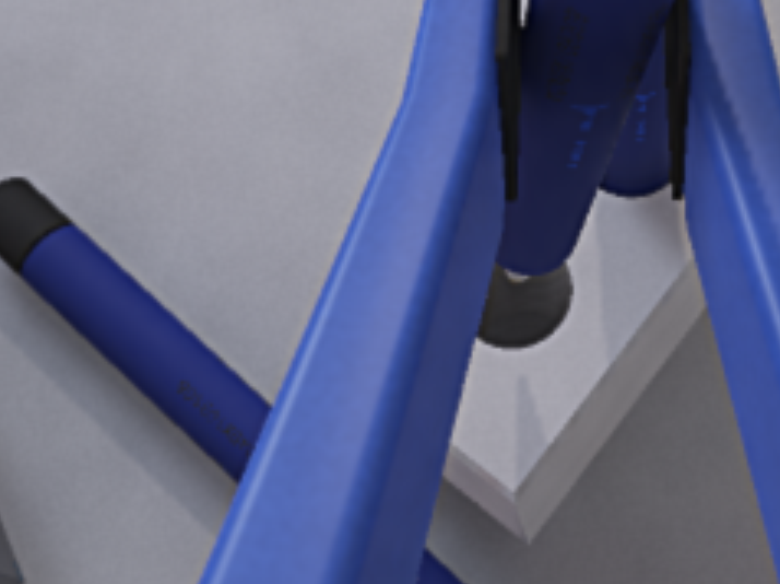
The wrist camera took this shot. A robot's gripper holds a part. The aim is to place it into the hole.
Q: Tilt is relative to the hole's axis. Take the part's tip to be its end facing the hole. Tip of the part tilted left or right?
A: Left
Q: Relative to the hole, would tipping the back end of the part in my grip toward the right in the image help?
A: No
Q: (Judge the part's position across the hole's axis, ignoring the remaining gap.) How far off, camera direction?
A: 1.0 mm too close to the camera.
